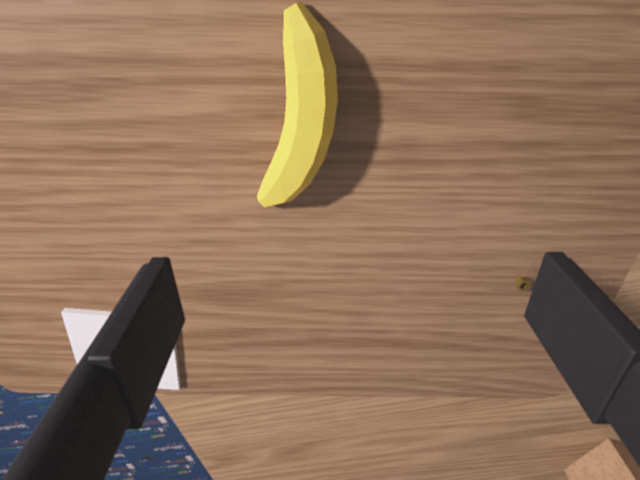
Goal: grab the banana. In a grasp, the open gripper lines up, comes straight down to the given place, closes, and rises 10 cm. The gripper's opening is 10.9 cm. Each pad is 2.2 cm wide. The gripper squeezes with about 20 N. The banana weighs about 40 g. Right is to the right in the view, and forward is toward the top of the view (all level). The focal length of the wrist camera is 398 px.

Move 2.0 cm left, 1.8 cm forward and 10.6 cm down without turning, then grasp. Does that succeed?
No

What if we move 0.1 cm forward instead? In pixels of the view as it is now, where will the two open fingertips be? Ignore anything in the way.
[178, 287] and [533, 282]

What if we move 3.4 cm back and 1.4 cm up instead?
[185, 399] and [522, 396]

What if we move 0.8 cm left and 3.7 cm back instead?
[174, 371] and [479, 367]
